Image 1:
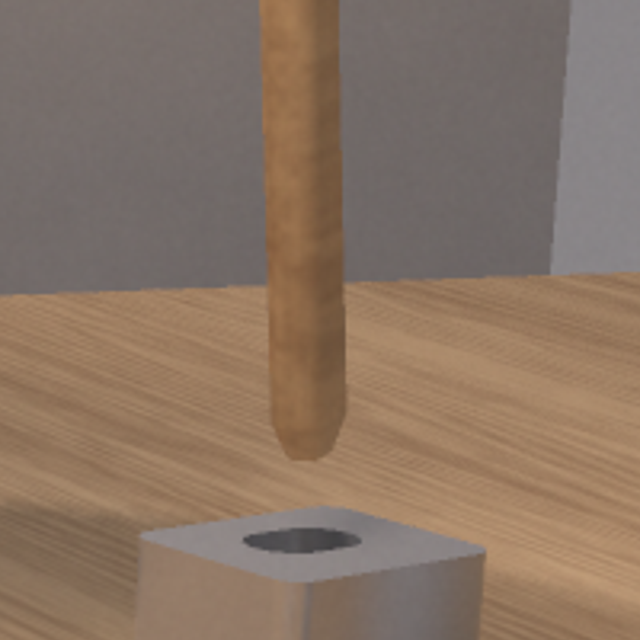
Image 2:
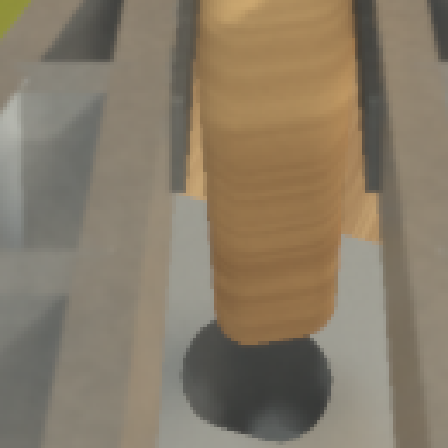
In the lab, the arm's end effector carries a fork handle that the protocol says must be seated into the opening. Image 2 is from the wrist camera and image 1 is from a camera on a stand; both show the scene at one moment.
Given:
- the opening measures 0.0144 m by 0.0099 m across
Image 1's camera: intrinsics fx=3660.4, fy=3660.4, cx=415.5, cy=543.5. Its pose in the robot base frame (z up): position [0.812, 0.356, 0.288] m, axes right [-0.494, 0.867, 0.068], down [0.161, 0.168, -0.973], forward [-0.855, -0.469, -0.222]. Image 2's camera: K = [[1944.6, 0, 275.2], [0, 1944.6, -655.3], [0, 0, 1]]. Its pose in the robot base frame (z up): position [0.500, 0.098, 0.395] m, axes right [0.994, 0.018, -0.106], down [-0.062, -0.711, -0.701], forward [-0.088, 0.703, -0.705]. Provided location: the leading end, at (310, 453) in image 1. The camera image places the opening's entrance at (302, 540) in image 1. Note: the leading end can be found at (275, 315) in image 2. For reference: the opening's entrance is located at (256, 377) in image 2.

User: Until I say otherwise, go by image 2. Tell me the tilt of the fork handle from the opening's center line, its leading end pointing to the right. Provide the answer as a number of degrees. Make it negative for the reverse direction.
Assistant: -5
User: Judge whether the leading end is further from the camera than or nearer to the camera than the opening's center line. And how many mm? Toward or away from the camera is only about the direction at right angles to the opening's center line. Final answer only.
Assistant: Further, 1 mm
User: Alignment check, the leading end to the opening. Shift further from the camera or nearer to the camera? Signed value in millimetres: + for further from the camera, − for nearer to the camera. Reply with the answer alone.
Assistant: -1
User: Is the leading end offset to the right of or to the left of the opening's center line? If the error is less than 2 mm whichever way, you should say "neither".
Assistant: Right
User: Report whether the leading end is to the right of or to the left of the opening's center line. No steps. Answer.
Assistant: Right
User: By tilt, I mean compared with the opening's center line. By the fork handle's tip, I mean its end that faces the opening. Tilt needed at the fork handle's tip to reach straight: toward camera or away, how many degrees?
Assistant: Toward, 4°
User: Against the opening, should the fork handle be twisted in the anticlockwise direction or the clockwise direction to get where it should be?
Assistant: clockwise
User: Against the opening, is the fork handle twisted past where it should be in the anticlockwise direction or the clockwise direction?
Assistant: anticlockwise
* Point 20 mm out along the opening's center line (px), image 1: (313, 360)
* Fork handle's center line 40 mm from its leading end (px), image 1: (301, 85)
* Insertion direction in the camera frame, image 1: [-0.07, 0.97, 0.22]
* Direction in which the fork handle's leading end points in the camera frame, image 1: [0.01, 0.96, 0.30]
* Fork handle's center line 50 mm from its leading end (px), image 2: (275, 97)
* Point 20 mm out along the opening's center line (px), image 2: (230, 301)
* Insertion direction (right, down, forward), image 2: [0.11, 0.70, 0.71]
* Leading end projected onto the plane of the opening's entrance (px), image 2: (287, 354)
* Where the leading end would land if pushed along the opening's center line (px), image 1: (304, 547)
